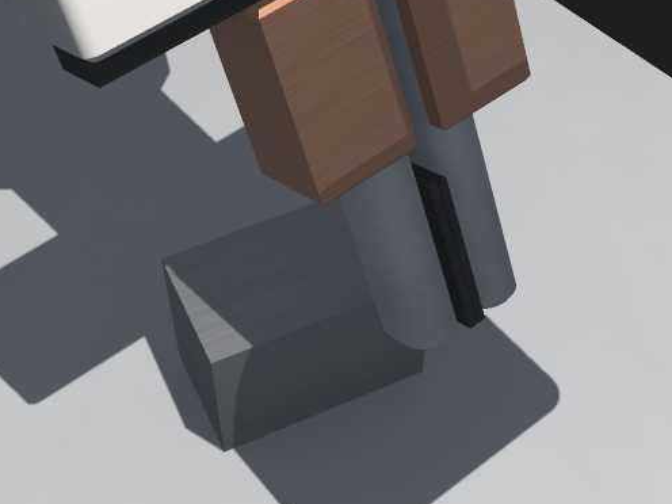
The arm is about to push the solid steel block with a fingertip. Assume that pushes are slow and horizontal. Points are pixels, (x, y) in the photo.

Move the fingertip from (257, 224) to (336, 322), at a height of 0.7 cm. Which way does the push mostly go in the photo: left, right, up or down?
down

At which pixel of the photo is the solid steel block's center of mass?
(298, 317)

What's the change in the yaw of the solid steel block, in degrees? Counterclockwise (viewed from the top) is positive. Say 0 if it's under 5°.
-16
